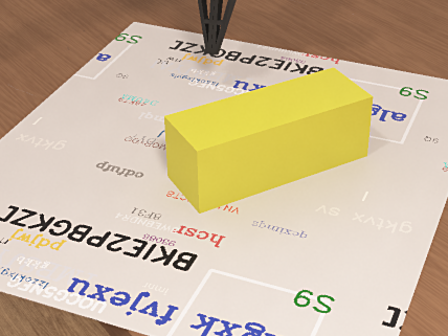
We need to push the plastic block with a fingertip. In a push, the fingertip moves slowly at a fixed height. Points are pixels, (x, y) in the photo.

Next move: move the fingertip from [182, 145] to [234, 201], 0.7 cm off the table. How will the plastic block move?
It slides, and turns counterclockwise by about 40° (seen from above).
